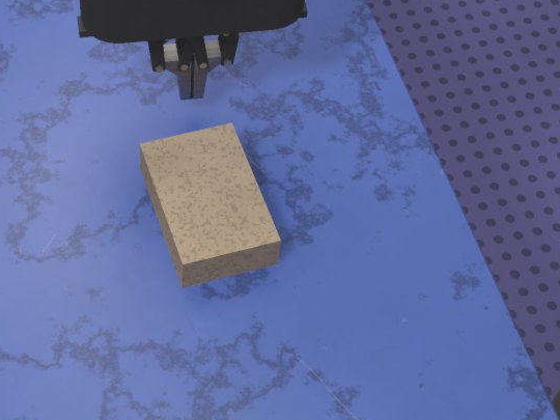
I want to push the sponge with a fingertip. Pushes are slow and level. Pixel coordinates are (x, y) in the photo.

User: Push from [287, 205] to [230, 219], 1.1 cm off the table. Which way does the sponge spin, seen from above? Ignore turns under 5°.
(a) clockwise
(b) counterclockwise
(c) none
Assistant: a
